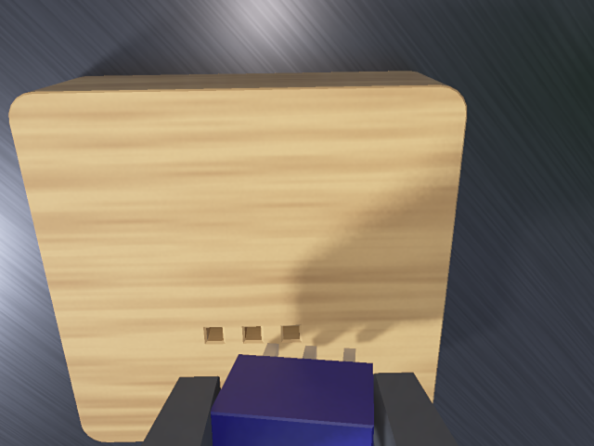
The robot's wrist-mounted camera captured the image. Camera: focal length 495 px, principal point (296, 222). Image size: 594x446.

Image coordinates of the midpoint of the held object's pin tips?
(311, 350)
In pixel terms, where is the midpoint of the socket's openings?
(252, 334)
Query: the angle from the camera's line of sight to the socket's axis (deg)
36 degrees
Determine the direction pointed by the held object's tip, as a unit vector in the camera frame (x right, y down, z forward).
[0.14, -0.25, 0.96]
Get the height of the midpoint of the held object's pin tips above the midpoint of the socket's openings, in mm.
1.7 mm
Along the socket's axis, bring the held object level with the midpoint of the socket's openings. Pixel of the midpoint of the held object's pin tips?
(310, 345)
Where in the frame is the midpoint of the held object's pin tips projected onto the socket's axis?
(252, 339)
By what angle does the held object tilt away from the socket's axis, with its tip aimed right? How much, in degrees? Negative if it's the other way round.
+9
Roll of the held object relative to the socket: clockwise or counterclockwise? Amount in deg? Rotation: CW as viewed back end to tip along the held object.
0 degrees
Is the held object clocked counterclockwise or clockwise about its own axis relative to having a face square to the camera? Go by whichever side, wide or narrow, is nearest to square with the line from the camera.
Counterclockwise
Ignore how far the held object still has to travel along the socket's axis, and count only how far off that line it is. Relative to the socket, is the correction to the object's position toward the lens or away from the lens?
Toward the lens
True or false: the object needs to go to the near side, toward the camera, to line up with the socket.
True
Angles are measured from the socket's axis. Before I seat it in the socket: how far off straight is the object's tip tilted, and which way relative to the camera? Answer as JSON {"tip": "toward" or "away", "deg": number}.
{"tip": "away", "deg": 8}
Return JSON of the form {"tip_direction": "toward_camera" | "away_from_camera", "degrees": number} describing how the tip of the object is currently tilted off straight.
{"tip_direction": "away_from_camera", "degrees": 8}
